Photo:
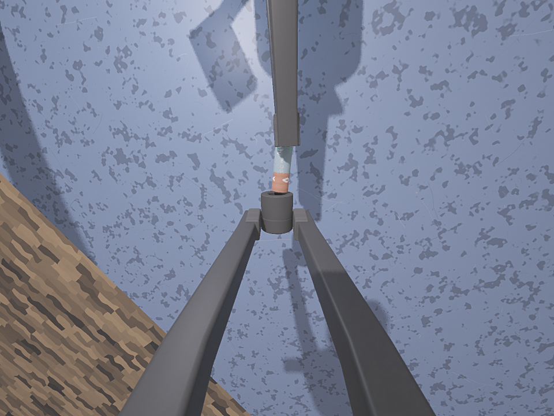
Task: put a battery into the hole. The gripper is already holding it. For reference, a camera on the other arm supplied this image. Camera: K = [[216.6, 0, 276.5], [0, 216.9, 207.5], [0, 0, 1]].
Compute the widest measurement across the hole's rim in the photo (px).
17 px
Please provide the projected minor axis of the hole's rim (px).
3 px
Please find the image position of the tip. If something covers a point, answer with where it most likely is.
(279, 191)
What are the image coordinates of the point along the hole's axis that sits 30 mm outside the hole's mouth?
(277, 144)
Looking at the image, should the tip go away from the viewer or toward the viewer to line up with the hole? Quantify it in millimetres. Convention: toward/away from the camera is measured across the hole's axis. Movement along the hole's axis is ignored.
Hard to tell from this view: probably between 4.0 mm toward and 10.0 mm away. I'd look again from closer, or from another side.
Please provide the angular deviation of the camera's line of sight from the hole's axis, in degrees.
79°
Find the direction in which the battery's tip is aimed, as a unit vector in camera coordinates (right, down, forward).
[-0.10, 0.96, 0.26]
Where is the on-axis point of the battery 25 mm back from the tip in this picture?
(283, 150)
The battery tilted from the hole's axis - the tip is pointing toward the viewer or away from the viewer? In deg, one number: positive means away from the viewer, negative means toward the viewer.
0
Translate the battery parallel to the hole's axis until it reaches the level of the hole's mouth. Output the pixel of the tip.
(279, 193)
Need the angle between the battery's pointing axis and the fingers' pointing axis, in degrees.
9°
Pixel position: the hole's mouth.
(277, 193)
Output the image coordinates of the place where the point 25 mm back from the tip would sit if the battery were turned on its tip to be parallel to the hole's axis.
(279, 150)
